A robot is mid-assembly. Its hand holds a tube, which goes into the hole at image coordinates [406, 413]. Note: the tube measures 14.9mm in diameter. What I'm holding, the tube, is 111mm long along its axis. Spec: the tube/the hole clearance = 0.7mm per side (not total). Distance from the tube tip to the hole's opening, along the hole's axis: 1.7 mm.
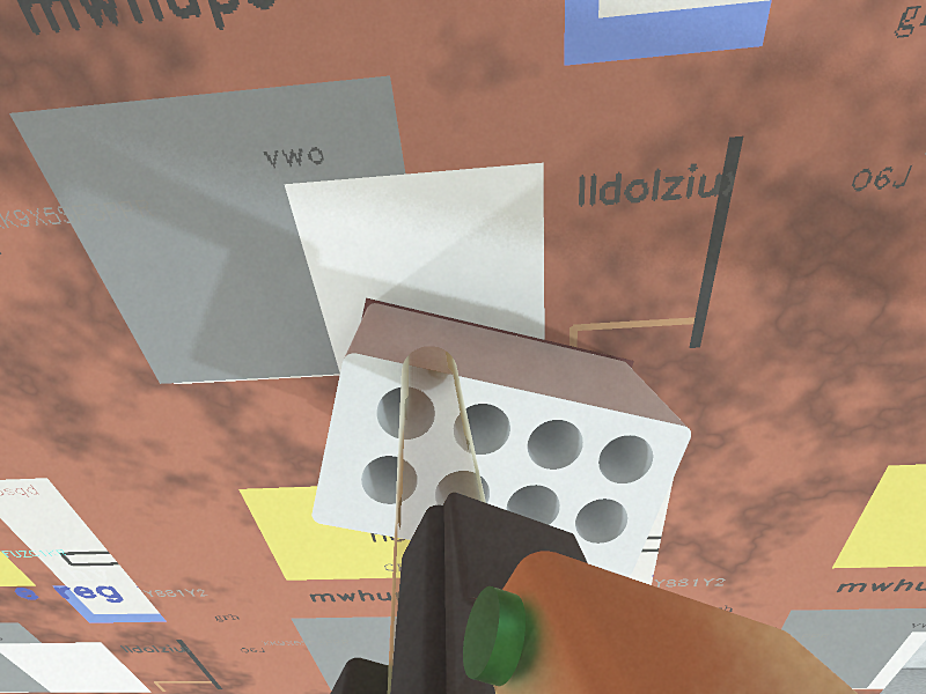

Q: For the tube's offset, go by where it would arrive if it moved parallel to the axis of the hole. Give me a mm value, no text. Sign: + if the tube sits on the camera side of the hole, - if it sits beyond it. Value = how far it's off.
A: 13.9
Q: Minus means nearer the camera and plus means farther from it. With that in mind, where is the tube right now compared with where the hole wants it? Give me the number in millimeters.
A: -13.9 mm
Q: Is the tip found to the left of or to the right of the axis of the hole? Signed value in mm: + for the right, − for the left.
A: +5.5
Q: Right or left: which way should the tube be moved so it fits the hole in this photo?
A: left
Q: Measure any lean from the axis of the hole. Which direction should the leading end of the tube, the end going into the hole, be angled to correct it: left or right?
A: right
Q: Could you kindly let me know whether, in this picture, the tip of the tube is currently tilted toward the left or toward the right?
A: The tip is tilted toward the left.
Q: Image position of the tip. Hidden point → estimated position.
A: [429, 370]
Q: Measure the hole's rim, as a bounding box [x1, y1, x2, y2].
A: [376, 386, 435, 439]
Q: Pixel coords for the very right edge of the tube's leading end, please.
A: [454, 372]
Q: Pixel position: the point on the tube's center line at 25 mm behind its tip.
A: [432, 412]
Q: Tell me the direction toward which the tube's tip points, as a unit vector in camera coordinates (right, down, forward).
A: [-0.09, -0.33, 0.94]
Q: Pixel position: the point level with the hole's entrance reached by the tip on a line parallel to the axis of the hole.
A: [429, 368]
